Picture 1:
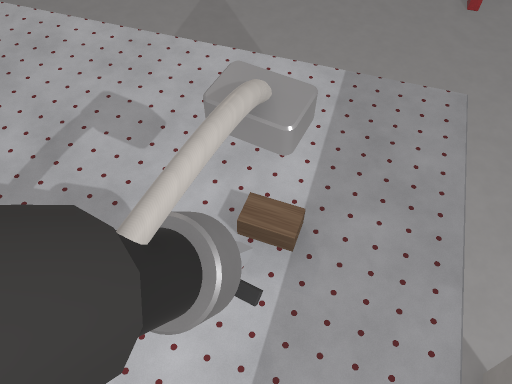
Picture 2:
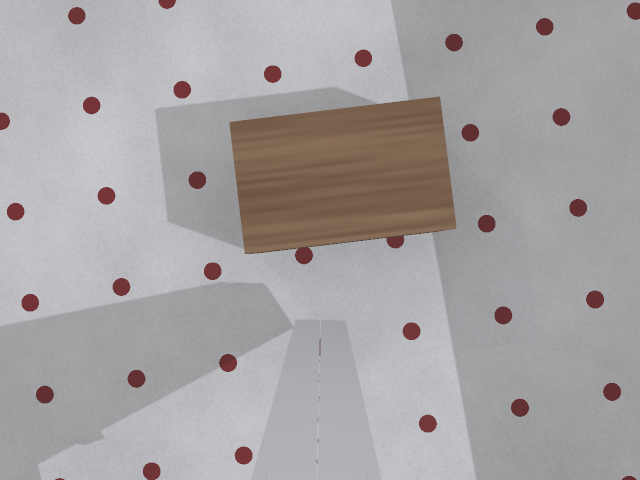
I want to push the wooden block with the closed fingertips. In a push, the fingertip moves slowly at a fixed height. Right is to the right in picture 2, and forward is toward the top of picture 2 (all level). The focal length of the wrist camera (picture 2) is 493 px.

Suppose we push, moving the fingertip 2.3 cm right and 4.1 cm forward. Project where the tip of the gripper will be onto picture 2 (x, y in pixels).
(409, 168)

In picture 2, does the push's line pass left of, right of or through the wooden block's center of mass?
Right of it

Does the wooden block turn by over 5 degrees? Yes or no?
Yes
